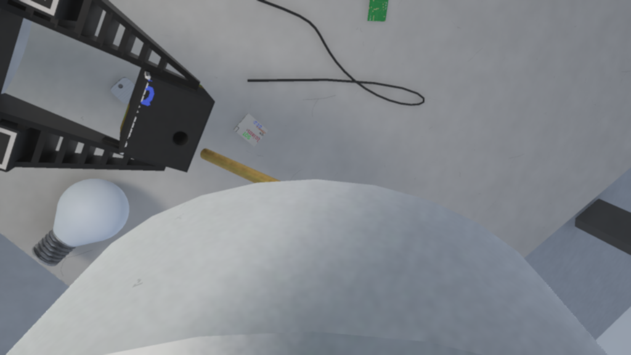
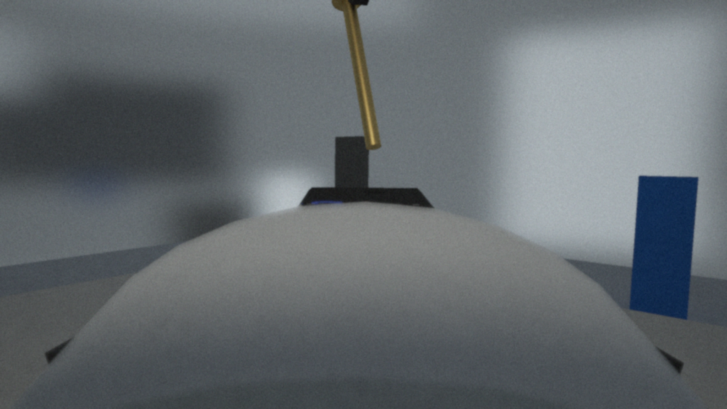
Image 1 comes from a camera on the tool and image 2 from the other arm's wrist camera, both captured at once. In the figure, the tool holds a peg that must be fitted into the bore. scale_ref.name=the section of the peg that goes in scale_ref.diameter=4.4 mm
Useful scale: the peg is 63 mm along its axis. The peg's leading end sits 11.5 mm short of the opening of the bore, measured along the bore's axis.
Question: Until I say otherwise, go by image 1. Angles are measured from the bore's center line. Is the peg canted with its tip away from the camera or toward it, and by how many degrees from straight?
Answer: Tip toward the camera, 11°
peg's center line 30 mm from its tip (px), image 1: (257, 177)
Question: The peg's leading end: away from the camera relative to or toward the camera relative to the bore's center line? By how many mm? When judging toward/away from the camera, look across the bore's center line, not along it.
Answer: away, 5.3 mm
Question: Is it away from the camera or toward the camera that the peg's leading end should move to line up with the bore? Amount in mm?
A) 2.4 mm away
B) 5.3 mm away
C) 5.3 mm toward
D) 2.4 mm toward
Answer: C
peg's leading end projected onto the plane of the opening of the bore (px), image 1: (200, 144)
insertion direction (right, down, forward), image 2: [-0.01, 0.98, 0.20]
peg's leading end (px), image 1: (204, 153)
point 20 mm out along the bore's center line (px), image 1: (186, 155)
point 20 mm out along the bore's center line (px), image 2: (376, 117)
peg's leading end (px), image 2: (373, 147)
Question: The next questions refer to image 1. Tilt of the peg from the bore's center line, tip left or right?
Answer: left
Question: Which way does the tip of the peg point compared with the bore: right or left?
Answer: Left
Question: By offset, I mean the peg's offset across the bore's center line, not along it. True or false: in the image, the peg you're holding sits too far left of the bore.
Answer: False
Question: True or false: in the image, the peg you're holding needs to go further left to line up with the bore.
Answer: True
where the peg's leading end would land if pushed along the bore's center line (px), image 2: (373, 186)
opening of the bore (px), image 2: (375, 191)
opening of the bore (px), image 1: (180, 138)
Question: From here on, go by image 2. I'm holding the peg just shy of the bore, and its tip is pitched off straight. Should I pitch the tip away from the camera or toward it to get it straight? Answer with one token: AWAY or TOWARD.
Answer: AWAY
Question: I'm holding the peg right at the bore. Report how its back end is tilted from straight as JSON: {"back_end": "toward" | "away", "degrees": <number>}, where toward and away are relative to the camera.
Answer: {"back_end": "away", "degrees": 26}
